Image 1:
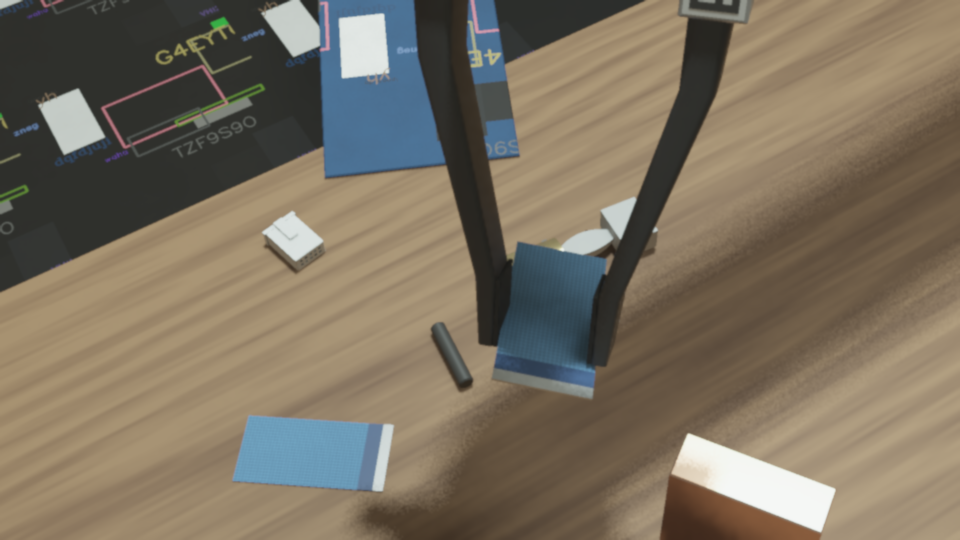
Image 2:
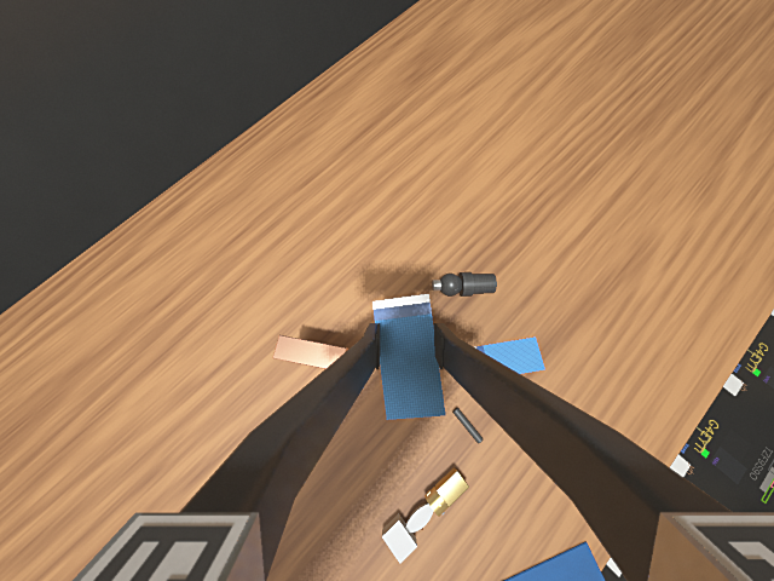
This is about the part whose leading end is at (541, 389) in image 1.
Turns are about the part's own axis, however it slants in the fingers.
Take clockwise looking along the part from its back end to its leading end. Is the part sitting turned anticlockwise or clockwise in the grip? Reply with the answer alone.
Anticlockwise
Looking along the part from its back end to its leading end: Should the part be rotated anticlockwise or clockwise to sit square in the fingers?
Clockwise
